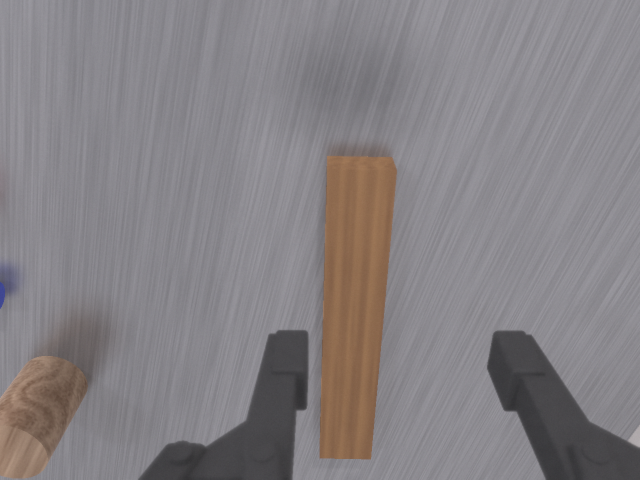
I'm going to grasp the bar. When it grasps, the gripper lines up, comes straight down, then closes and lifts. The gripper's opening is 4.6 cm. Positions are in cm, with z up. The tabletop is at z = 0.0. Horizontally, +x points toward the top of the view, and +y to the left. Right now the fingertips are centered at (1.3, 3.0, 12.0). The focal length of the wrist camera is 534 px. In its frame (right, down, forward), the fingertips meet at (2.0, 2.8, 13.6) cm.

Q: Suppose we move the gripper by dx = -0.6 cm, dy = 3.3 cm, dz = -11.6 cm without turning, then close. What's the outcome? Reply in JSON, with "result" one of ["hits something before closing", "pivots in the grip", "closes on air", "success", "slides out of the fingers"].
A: {"result": "hits something before closing"}

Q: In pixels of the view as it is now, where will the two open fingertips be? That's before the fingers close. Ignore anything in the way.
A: (243, 196) and (344, 196)
